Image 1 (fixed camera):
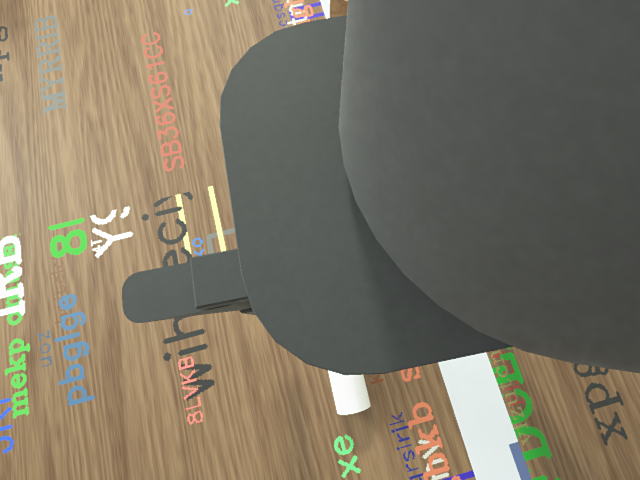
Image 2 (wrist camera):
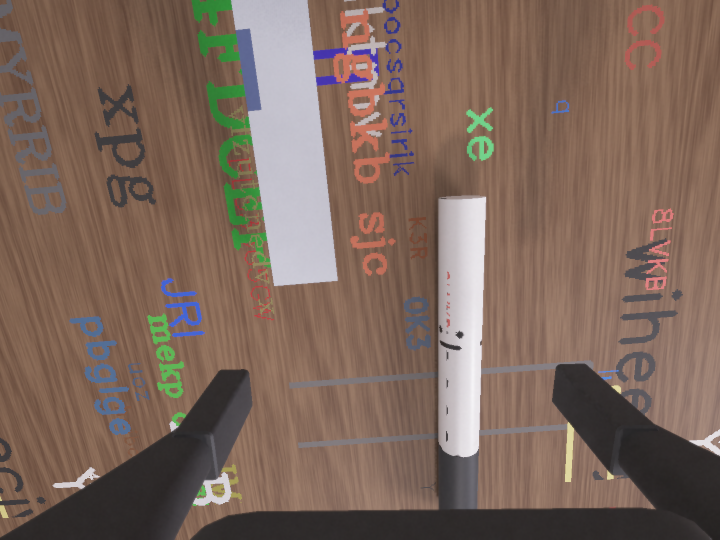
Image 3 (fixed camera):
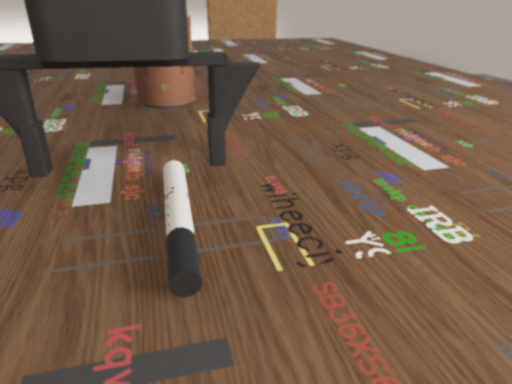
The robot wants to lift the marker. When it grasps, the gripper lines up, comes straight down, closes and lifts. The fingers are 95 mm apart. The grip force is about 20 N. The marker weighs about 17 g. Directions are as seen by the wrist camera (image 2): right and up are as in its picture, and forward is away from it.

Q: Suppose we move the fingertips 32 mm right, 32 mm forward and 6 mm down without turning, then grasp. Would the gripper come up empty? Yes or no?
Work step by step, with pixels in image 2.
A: Open fingertips: (353, 377) and (593, 374)
Their height above the table: 6 mm
Way in: clear.
The fingers overlap it by 10 mm from their tips.
Width at the pads: 15 mm
Once gripped, the pads press on it head-on.
Weight: about 17 g
Center of mass: (459, 378), 0 mm horizontally from the middle of where it's gripped
The pads can hold that.
Answer: No

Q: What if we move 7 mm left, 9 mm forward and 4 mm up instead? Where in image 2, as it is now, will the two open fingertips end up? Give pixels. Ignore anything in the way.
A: (237, 367) and (517, 363)

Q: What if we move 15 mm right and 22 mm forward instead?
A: (306, 370) and (562, 366)
